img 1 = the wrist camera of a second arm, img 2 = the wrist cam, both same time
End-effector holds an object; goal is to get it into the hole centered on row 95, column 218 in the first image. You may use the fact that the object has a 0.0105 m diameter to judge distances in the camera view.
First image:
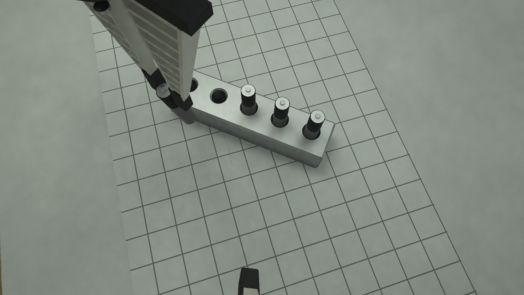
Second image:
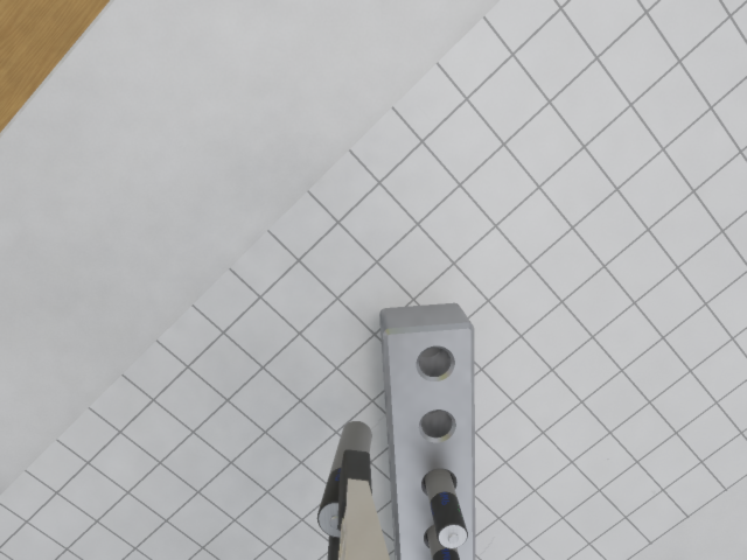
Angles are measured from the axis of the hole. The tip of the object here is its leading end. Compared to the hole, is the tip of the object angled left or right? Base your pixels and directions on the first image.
Right.
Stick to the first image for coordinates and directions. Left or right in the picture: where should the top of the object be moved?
Right
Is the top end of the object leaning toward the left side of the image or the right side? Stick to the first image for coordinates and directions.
Left side
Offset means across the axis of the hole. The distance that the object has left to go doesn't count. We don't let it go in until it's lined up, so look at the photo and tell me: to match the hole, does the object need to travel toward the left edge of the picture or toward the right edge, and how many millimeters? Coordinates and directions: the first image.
Toward the right edge, 25.4 mm
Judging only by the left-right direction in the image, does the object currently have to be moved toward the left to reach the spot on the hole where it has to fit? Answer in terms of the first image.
No
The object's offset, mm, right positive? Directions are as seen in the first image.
-25.4 mm
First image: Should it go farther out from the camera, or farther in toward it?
Farther out from the camera, 17.2 mm.
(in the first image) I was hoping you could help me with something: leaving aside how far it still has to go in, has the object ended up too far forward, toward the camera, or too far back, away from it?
forward
